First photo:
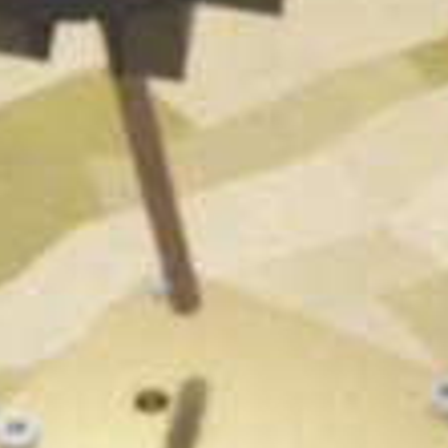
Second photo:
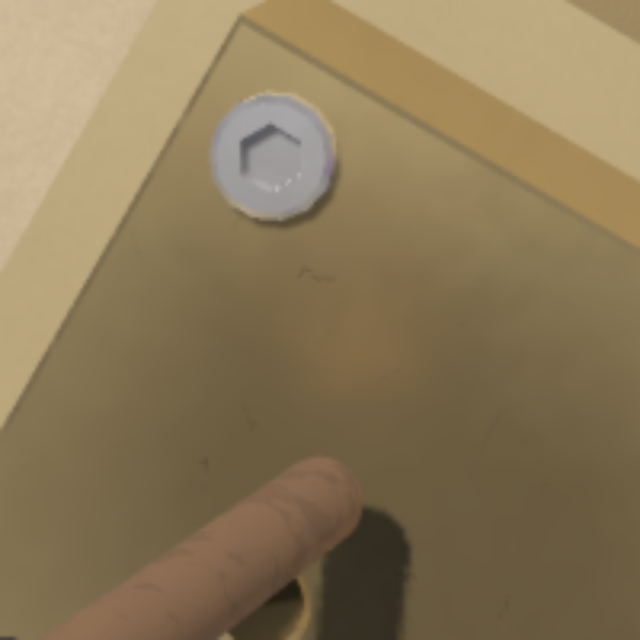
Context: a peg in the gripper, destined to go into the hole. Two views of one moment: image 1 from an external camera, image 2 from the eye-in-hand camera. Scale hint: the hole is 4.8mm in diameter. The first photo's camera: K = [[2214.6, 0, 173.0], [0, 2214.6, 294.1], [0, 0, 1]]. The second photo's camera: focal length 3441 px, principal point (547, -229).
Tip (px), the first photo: (187, 307)
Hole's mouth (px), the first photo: (151, 400)
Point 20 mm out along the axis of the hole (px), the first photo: (144, 292)
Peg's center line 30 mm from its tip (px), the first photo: (143, 135)
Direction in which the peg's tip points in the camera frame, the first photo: [0.19, 0.75, 0.63]
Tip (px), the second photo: (322, 499)
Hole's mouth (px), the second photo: (258, 605)
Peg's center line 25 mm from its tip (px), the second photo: (158, 620)
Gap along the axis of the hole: 10.4 mm
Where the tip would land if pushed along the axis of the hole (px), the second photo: (347, 457)
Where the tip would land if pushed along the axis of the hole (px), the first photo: (190, 362)

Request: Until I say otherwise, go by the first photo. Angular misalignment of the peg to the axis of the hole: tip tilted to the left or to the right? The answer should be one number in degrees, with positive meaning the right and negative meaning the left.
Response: 9

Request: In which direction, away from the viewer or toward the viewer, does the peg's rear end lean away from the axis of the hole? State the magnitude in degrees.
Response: Away, 1°

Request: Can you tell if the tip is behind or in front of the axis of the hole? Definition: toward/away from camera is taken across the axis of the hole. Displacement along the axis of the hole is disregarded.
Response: Behind

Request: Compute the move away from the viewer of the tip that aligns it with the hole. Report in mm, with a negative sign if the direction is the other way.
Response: -7.4

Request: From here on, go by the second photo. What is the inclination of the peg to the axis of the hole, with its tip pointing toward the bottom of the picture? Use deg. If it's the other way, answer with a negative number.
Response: 0
